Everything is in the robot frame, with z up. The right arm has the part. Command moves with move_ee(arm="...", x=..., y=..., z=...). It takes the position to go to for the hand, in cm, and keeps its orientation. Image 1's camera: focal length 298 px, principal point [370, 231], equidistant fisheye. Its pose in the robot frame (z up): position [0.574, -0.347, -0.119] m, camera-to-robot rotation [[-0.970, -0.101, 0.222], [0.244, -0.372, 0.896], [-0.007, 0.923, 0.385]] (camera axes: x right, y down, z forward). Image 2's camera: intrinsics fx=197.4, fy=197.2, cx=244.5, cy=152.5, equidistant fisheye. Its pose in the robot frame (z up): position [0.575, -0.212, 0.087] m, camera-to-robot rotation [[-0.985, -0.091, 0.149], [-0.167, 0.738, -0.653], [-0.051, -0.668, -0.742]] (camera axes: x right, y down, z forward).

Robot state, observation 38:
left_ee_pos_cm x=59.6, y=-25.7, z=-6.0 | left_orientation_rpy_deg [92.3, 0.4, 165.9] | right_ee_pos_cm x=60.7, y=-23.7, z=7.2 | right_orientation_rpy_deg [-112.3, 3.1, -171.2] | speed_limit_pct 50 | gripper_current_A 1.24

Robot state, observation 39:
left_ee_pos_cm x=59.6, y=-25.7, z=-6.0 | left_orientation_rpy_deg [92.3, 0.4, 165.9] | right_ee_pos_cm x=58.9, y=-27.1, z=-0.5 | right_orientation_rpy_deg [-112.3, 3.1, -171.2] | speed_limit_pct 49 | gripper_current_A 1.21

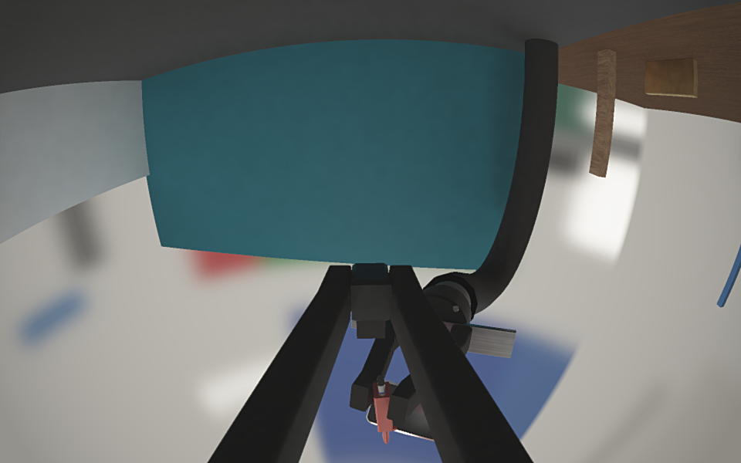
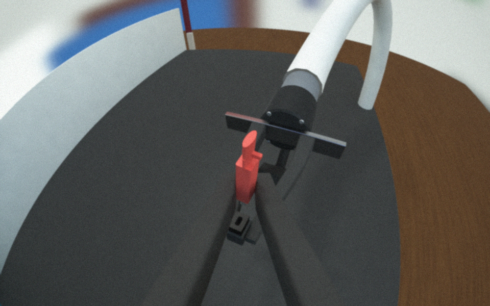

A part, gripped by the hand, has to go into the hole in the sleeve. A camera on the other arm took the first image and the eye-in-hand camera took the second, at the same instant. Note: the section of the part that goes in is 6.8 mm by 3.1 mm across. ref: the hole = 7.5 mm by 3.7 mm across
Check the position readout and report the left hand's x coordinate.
59.6

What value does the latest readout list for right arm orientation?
[-112.3, 3.1, -171.2]

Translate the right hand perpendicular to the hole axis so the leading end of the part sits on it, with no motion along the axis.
move_ee(arm="right", x=59.3, y=-27.2, z=-0.5)

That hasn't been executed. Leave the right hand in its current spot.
move_ee(arm="right", x=58.9, y=-27.1, z=-0.5)
